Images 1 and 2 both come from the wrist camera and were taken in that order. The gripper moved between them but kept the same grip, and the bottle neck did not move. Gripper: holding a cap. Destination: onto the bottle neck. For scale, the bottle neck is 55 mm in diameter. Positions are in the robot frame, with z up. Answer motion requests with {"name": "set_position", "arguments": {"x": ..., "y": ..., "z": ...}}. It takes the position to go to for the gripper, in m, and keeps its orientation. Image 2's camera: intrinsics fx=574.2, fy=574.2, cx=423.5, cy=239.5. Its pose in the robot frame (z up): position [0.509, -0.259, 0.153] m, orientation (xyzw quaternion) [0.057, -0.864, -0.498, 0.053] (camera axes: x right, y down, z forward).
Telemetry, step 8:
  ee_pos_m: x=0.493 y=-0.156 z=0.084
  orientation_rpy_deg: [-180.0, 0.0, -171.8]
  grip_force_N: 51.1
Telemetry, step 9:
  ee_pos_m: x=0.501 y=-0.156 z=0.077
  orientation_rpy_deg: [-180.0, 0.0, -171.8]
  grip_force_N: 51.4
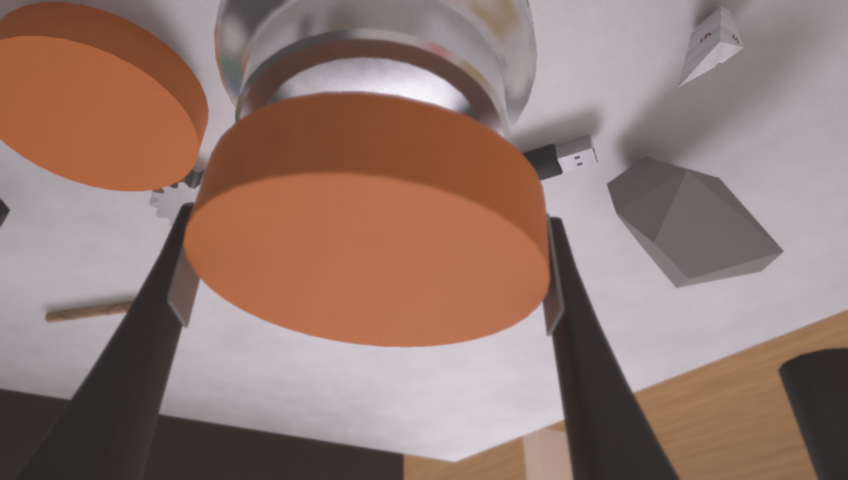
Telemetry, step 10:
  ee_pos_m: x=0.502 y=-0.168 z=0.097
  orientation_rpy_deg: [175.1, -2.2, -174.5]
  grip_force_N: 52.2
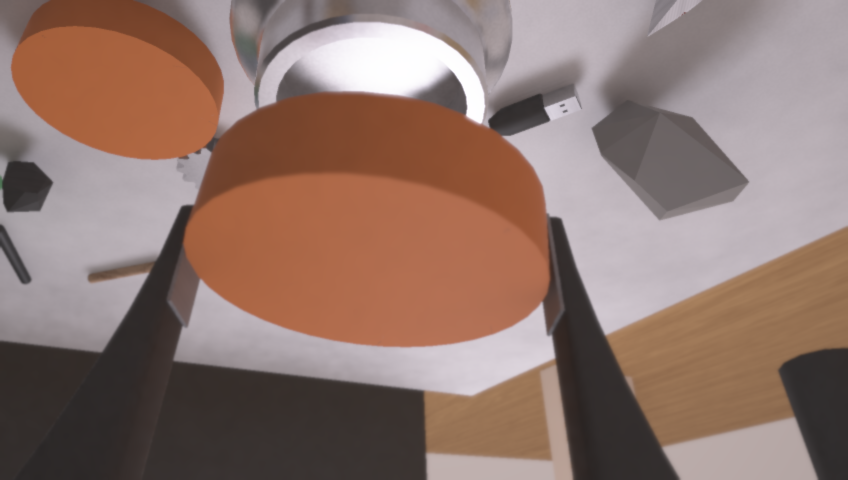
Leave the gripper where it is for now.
{"name": "set_position", "arguments": {"x": 0.502, "y": -0.168, "z": 0.097}}
